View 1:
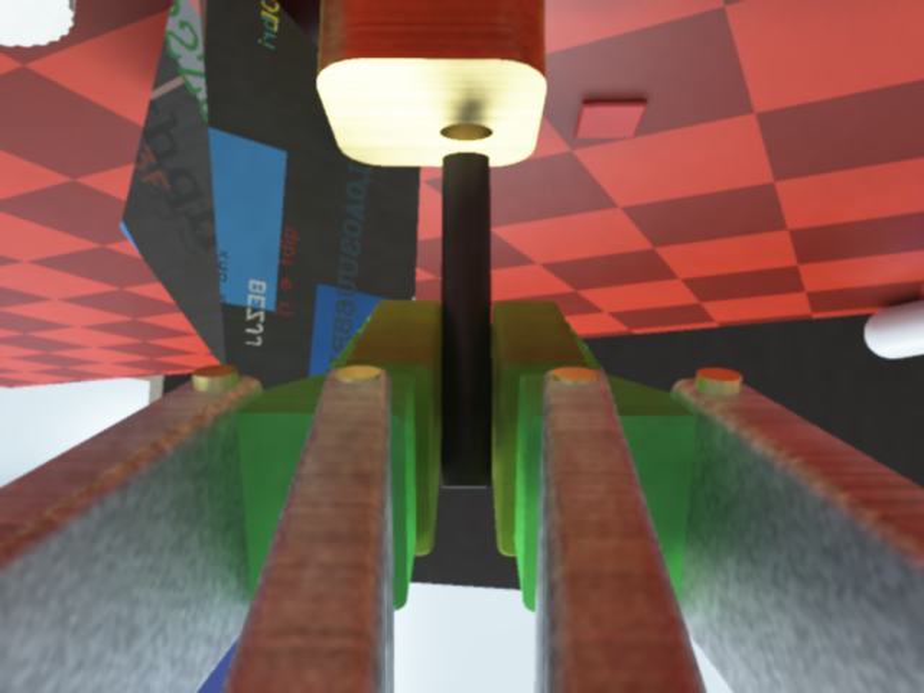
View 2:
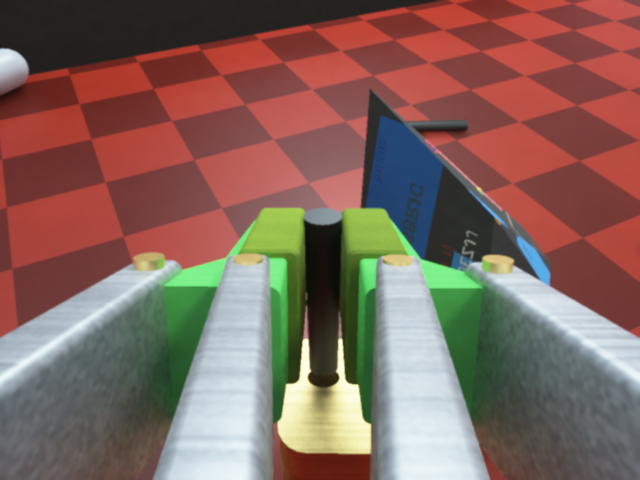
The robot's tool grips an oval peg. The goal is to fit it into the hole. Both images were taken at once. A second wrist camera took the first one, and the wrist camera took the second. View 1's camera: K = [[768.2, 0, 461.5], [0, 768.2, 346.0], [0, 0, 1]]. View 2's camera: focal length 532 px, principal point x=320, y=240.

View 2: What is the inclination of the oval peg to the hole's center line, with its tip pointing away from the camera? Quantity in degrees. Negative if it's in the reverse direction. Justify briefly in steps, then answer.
If it were straight, the oval peg would be seen about 34° from end-on
It's seen about 35° from end-on
Its back end leans 35 - 34 = 1° further from the camera, so its tip points nearer to the camera
Answer: -1
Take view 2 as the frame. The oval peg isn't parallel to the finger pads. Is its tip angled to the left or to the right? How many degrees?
right, 1°
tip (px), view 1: x=466, y=158
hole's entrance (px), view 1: x=466, y=132
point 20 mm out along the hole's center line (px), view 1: x=465, y=245
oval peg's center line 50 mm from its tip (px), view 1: x=466, y=457
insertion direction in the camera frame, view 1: [0.01, -0.98, 0.19]
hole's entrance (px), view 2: x=323, y=377
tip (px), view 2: x=323, y=367
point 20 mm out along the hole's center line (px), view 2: x=323, y=333
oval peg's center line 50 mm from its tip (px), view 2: x=322, y=232
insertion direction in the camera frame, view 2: [0.00, 0.74, 0.67]
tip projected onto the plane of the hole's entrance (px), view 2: x=323, y=376
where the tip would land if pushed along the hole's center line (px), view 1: x=466, y=133
